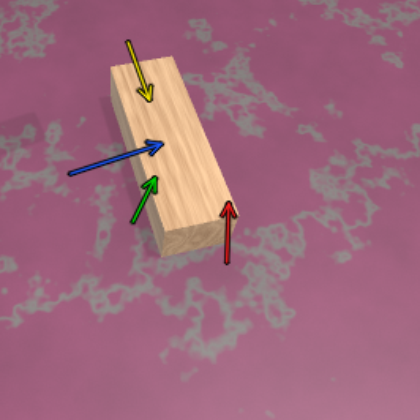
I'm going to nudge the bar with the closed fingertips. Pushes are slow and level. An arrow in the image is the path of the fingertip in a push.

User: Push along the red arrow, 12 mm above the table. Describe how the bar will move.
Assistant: It slides, and turns counterclockwise by about 10° (seen from above).
